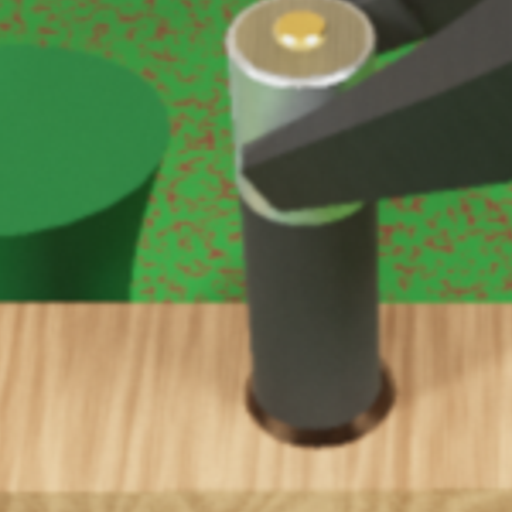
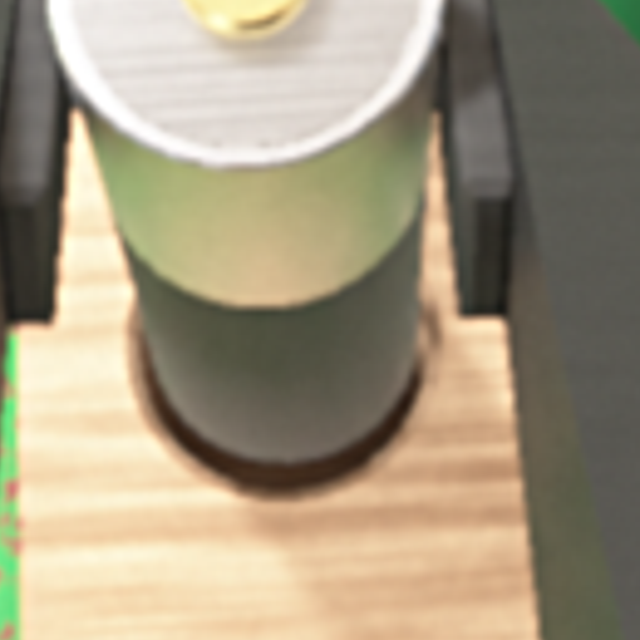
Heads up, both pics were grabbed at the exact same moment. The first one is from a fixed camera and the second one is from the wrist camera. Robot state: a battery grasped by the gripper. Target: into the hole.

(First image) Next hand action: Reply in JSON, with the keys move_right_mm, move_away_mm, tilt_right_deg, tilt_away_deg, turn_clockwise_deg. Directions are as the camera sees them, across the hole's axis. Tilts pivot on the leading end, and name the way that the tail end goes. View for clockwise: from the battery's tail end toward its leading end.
{"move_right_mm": 0.3, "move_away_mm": -0.1, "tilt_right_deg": 0, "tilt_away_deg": 0, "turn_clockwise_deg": 0}
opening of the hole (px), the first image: [320, 392]
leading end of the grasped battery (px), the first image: [317, 383]
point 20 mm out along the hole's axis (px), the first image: [314, 265]
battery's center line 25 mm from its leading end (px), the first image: [309, 221]
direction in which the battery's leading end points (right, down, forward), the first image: [-0.07, 0.73, 0.68]
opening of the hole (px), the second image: [283, 339]
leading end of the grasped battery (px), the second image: [284, 327]
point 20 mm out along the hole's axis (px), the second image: [270, 233]
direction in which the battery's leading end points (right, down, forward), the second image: [0.02, 0.45, 0.89]
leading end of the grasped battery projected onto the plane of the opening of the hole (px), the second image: [284, 333]
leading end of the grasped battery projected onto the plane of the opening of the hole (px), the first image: [317, 391]
